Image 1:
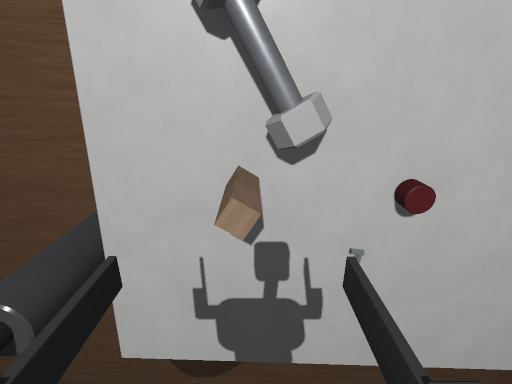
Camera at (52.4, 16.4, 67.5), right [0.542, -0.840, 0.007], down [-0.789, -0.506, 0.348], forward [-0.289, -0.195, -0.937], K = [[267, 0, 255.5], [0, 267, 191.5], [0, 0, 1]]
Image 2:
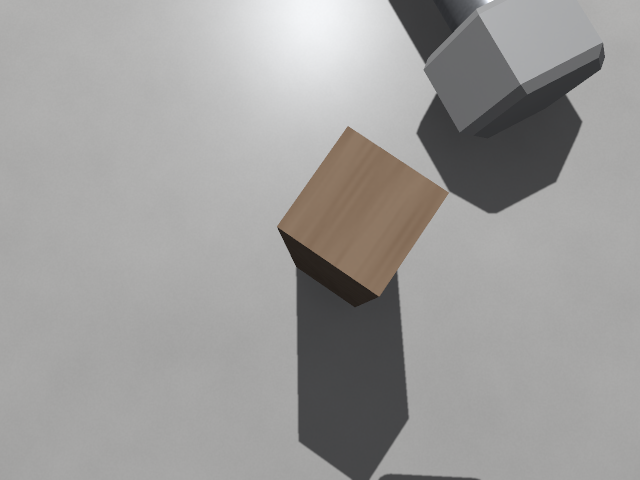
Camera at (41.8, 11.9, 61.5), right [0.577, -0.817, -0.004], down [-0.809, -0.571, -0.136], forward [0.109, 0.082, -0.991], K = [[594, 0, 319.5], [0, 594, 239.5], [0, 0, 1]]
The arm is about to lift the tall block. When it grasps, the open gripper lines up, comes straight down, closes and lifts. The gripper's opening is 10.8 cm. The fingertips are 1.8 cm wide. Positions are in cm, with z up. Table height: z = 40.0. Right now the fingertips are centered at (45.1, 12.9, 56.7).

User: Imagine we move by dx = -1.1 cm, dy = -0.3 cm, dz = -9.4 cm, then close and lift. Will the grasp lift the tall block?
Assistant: Yes.

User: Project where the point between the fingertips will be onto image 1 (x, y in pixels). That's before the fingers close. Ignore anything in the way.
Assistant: (237, 211)

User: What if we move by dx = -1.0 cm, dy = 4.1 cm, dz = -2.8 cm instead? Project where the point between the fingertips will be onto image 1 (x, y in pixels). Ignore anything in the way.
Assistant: (165, 219)

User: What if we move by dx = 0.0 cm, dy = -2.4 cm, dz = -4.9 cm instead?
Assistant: (268, 241)

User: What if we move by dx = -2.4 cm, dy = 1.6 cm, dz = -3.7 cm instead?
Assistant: (196, 249)
